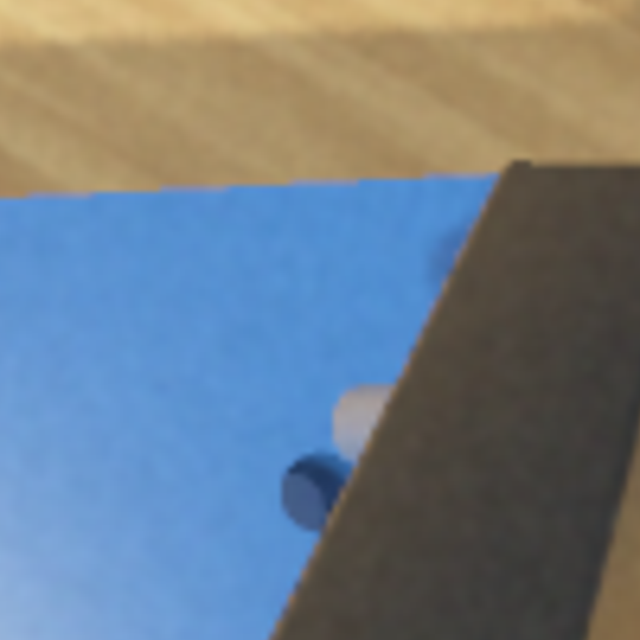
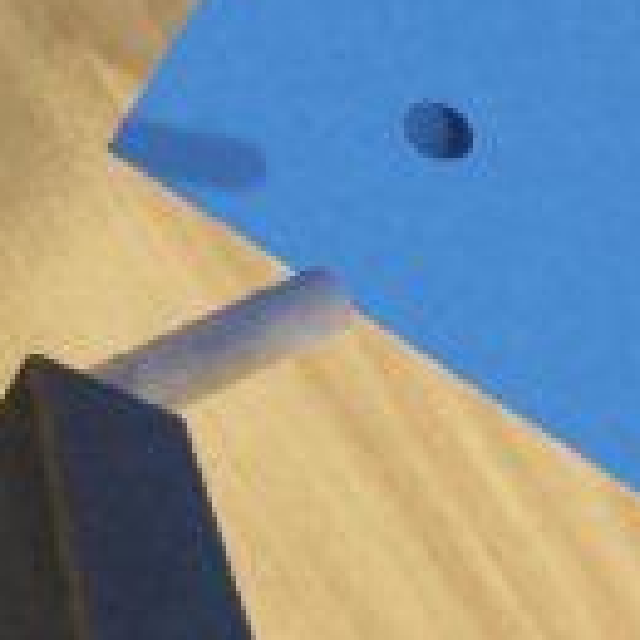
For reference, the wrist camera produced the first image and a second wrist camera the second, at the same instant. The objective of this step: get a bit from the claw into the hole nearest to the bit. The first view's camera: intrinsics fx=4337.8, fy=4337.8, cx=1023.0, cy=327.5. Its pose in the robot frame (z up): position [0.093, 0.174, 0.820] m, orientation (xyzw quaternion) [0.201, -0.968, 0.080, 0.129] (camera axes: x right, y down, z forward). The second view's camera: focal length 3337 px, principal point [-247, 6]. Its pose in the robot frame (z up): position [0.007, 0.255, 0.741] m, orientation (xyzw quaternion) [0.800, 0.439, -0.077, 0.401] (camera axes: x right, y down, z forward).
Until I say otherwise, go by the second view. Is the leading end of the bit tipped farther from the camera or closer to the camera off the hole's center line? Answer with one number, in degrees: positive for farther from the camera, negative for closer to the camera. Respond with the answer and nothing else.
7
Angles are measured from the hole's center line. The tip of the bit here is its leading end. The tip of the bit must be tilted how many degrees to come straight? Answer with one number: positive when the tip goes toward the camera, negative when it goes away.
+7°
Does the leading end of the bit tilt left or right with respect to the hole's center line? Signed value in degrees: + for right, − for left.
24
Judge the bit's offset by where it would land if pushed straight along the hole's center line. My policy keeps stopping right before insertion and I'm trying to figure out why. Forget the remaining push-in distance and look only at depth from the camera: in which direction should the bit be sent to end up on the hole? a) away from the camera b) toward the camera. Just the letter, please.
b
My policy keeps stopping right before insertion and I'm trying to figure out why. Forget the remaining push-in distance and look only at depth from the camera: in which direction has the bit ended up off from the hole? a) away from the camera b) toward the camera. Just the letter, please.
a
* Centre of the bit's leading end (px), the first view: [362, 425]
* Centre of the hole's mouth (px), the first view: [321, 492]
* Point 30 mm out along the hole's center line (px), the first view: [412, 443]
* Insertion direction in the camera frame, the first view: [-0.28, 0.10, 0.95]
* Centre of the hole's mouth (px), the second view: [437, 131]
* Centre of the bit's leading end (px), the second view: [328, 299]
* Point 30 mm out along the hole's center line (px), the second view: [220, 514]
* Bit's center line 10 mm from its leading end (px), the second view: [194, 361]
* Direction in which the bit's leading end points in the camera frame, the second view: [0.76, -0.25, 0.60]
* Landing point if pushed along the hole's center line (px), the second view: [412, 151]
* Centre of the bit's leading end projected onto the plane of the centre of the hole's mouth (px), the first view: [326, 446]
